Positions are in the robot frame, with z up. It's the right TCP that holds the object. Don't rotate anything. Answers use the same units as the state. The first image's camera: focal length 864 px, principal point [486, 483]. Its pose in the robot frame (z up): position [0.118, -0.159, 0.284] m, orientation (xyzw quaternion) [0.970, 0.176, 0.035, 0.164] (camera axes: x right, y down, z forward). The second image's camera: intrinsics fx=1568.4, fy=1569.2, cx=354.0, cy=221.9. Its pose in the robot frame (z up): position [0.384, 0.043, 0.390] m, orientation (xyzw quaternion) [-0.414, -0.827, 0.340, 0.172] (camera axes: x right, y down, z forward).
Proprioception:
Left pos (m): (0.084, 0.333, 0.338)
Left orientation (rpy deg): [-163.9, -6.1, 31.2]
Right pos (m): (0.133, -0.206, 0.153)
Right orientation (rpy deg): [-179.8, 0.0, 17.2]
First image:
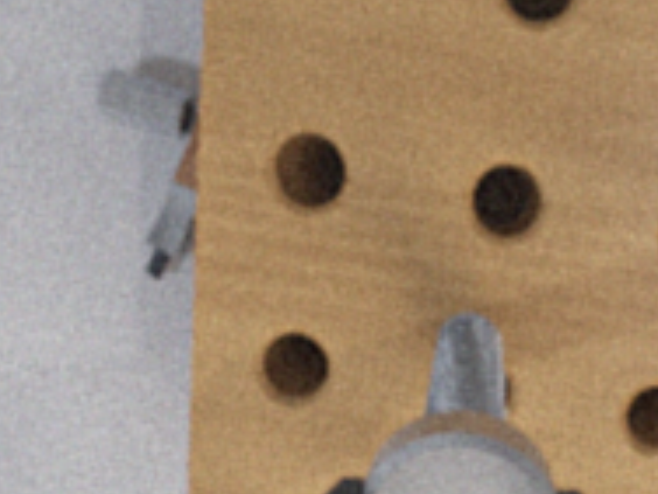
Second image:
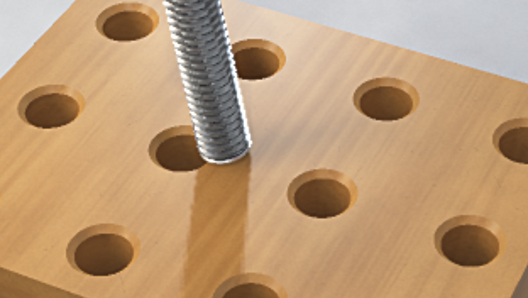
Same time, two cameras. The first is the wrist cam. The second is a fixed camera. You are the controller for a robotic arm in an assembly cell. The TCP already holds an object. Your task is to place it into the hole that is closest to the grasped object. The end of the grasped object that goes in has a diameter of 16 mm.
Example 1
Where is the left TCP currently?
(0.084, 0.333, 0.338)
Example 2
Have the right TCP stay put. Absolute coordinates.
(0.133, -0.206, 0.153)
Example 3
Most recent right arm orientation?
[-179.8, 0.0, 17.2]
